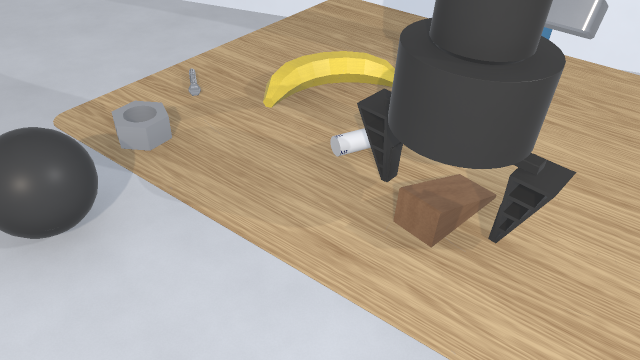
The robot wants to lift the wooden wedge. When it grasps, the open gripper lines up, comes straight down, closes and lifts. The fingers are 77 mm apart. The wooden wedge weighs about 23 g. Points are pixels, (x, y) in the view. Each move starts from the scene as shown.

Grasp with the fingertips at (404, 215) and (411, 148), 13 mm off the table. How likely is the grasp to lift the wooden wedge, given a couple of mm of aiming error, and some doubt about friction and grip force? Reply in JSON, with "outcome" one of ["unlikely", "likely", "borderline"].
{"outcome": "unlikely"}

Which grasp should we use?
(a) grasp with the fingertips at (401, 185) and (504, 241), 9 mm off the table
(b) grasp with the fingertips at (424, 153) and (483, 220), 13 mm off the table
(a)

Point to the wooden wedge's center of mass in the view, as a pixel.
(440, 204)

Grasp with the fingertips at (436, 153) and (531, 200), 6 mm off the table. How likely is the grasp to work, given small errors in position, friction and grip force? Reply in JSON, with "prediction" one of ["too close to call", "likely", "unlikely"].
{"prediction": "unlikely"}

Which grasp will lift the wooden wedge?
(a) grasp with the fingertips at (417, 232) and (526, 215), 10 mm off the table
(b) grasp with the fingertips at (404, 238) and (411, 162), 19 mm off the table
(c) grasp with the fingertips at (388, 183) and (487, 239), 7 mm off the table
(c)

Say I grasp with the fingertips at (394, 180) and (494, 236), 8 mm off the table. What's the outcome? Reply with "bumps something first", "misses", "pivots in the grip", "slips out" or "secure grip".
secure grip

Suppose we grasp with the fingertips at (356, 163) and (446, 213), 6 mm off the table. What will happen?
A finger hits the wooden wedge on the way in.

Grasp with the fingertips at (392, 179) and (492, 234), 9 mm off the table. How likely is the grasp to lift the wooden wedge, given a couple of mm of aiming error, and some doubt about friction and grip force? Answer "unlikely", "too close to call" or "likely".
likely

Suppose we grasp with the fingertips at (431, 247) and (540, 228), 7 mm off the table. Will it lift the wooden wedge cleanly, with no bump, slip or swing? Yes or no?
No

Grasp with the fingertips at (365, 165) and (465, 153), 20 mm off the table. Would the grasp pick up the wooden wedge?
No.
